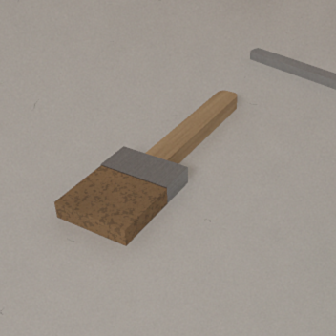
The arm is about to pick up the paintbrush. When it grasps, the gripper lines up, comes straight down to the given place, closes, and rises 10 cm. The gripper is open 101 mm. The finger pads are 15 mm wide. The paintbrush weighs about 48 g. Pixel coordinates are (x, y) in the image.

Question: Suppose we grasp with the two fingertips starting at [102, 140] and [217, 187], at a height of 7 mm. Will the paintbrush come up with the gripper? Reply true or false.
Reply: true
